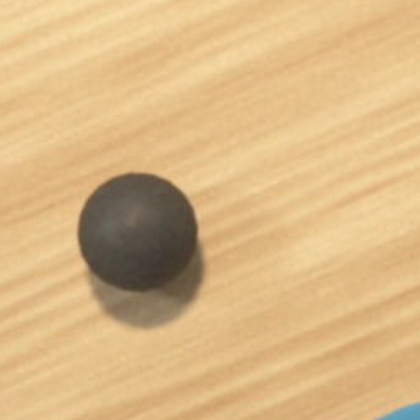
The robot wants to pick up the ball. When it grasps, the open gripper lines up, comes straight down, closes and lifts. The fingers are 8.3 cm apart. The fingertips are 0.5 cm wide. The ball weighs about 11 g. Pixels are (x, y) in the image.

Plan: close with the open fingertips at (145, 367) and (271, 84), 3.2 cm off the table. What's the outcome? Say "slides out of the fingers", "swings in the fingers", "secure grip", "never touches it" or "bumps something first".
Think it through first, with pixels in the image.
Way in: clear.
Between the pads: nothing. They close 1.0 cm to the side of it.
Answer: never touches it
